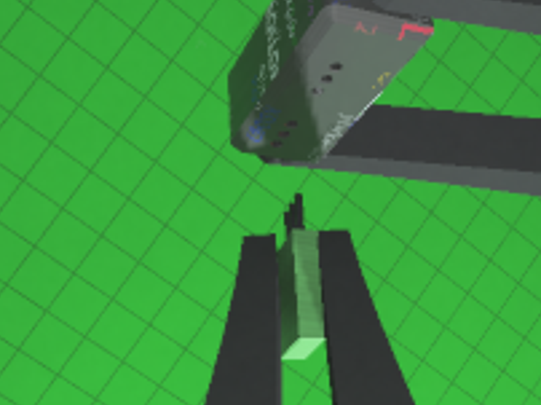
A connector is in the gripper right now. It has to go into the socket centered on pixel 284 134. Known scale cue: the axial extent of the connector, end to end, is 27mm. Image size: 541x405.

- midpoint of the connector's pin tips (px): (292, 203)
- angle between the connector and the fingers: 42.5 degrees
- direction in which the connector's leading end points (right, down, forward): [-0.06, -0.92, 0.38]
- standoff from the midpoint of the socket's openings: 10.0 mm
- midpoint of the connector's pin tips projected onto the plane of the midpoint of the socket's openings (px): (289, 153)
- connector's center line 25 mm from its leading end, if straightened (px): (301, 338)

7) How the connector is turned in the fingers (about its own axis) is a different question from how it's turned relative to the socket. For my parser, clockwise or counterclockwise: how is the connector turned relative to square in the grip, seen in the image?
clockwise

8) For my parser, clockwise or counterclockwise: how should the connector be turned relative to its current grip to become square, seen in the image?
counterclockwise

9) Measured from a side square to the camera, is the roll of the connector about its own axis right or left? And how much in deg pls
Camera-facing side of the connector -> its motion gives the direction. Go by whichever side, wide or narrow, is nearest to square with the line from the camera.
right, 17.8 degrees

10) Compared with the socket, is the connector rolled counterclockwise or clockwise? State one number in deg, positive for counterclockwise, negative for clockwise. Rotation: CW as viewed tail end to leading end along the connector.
6.6

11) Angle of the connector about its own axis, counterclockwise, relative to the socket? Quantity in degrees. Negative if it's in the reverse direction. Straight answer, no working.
6.6

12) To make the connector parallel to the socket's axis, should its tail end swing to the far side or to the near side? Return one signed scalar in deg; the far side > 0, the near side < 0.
0.0

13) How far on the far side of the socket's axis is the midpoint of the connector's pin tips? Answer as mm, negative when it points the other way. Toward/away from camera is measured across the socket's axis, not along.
7.0
